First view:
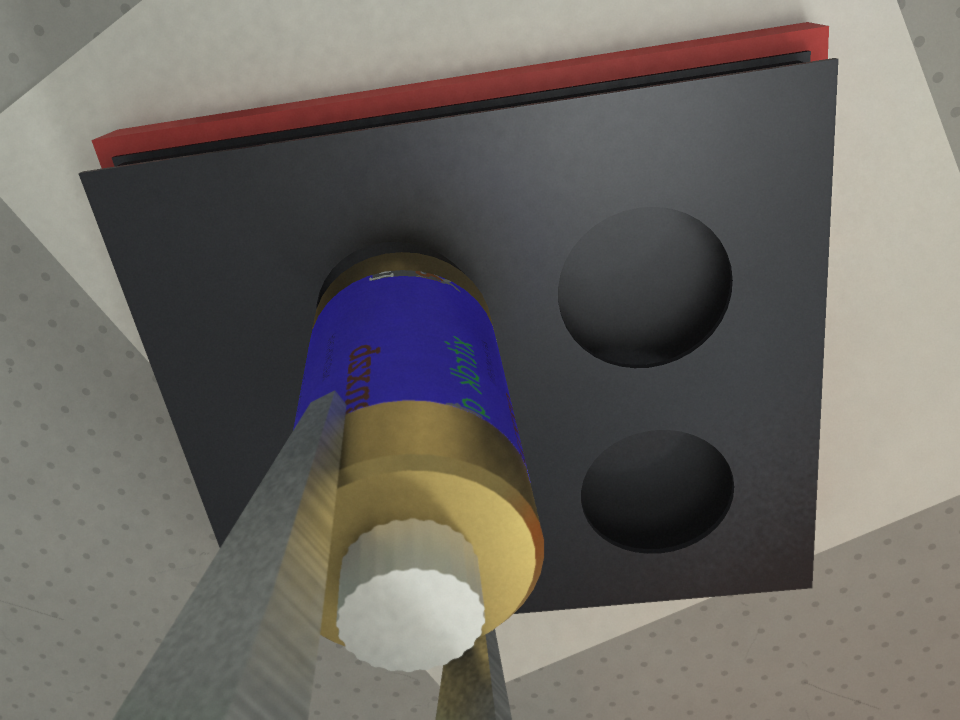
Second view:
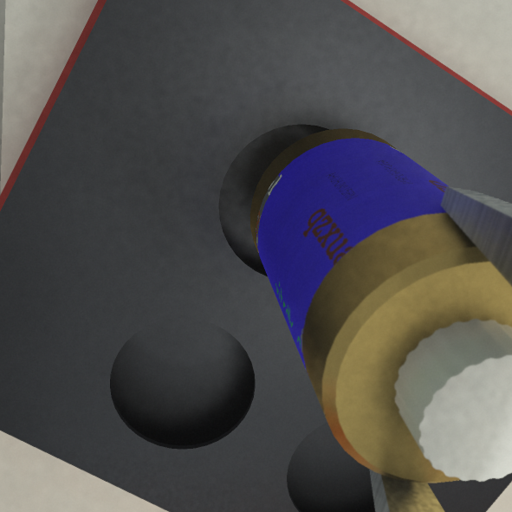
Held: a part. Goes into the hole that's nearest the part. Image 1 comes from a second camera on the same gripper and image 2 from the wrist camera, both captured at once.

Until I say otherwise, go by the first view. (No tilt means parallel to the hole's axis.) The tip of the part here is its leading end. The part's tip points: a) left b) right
a
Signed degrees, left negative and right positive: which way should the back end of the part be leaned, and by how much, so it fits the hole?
-8°
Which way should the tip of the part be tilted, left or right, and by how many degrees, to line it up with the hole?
Right, 8 degrees
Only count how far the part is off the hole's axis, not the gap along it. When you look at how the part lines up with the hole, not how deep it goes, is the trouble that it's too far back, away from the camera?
No
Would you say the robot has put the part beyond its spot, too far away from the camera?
No
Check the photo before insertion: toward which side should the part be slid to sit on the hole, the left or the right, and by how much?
The left, 2.0 mm
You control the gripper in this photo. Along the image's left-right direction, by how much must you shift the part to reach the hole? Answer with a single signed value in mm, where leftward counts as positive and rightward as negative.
+2.0 mm
